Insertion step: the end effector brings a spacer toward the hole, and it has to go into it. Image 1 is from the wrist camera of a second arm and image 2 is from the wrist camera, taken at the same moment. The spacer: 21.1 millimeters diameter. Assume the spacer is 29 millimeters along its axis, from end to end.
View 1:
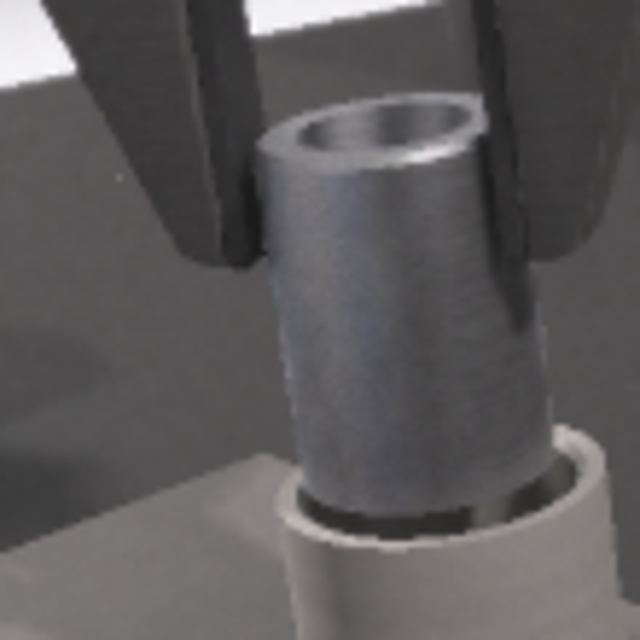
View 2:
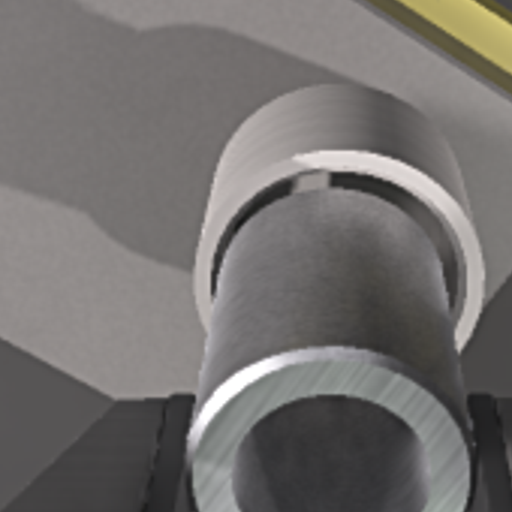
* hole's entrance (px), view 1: (440, 478)
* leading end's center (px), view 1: (429, 462)
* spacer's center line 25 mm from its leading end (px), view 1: (389, 171)
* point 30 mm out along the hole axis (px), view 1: (391, 127)
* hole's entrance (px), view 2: (339, 285)
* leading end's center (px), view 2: (331, 292)
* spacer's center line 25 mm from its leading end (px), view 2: (331, 449)
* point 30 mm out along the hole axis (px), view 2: (341, 478)
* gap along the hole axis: 1.4 mm
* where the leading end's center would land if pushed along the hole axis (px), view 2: (331, 285)
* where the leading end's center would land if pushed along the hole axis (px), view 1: (431, 478)
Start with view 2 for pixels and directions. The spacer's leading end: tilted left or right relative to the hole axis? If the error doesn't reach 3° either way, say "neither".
neither
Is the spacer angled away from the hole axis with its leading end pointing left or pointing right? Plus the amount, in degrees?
0.0°
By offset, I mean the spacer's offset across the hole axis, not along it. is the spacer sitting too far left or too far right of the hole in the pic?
too far left
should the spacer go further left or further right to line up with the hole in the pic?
further right
